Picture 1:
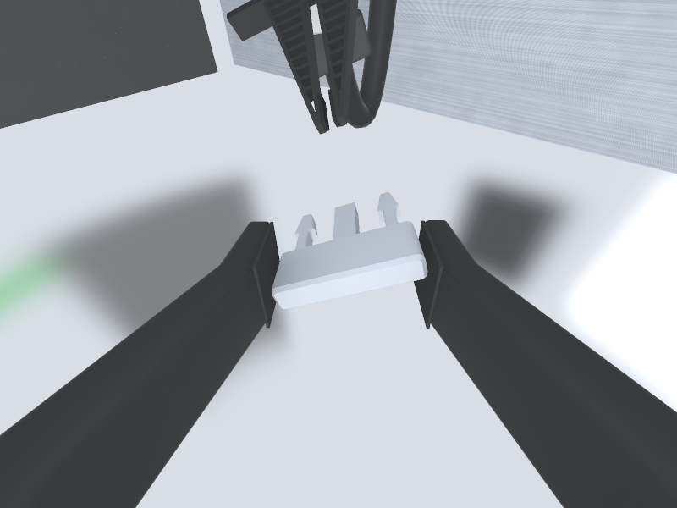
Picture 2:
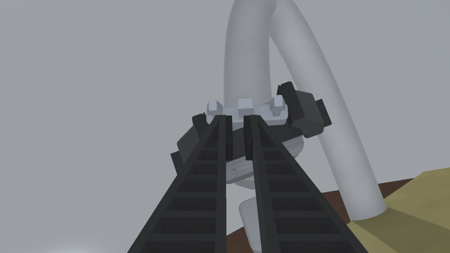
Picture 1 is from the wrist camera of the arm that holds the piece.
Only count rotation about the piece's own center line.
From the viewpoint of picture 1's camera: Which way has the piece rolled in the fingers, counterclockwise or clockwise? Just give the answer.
counterclockwise
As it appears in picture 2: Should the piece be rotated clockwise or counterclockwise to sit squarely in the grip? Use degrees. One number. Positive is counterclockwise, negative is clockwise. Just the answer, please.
17
